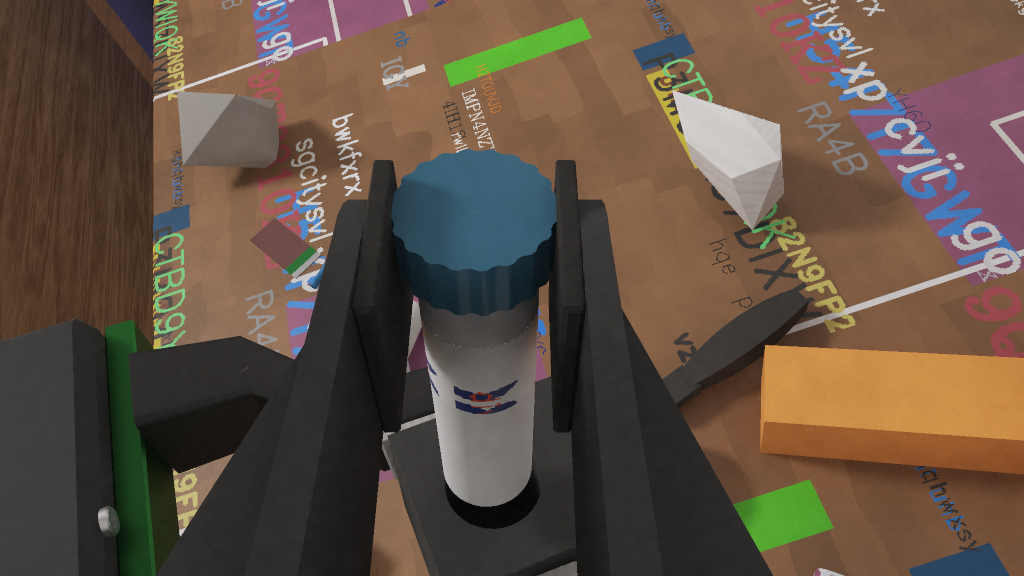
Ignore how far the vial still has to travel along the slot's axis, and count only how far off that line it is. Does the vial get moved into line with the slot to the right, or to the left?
right
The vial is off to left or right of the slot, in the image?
Left
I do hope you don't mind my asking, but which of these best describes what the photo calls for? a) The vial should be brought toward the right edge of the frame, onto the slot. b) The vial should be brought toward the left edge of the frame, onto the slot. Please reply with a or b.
a
